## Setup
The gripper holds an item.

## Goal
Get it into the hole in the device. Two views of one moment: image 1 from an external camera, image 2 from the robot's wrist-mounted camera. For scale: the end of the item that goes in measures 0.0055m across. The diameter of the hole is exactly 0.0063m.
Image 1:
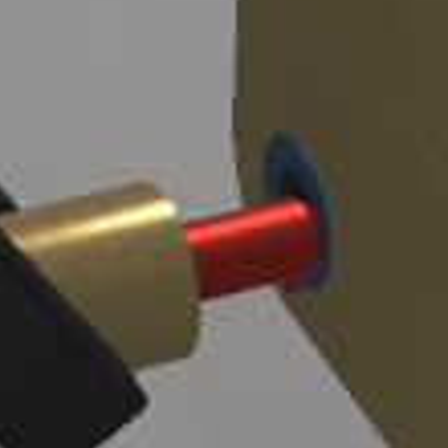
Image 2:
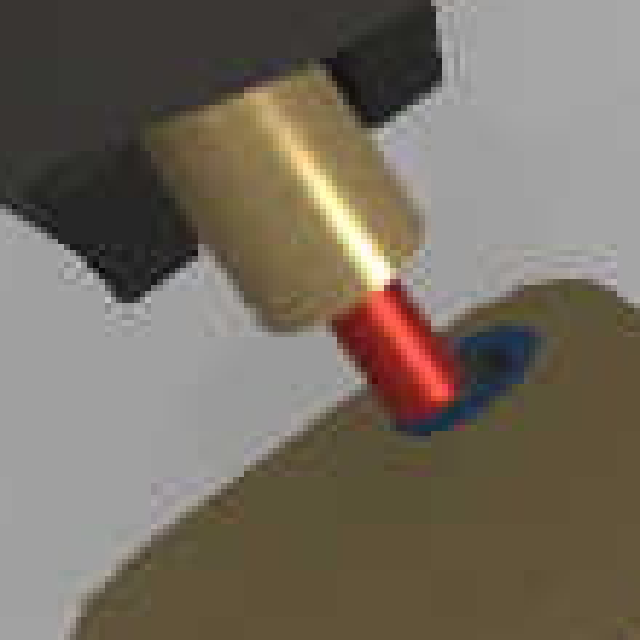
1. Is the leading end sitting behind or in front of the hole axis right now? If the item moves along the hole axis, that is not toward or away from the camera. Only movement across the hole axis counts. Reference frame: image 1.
in front
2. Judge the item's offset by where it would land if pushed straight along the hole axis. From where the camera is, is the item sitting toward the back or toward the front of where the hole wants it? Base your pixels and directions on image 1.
front
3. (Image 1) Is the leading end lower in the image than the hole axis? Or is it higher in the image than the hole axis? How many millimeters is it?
lower, 1.7 mm
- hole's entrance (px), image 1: [297, 211]
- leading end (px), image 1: [311, 233]
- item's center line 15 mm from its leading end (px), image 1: [108, 283]
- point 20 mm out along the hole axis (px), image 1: [27, 278]
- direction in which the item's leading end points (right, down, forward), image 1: [0.92, -0.23, 0.32]
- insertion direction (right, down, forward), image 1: [0.92, -0.23, 0.32]
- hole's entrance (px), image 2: [465, 379]
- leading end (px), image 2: [431, 401]
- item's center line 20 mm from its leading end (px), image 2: [265, 160]
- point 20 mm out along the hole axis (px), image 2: [301, 137]
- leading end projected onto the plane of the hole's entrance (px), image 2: [433, 403]
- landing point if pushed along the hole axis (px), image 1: [313, 232]
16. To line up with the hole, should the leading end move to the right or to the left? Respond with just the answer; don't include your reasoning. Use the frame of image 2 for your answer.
right
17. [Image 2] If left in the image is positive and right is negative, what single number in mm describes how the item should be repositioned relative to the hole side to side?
-2.6 mm
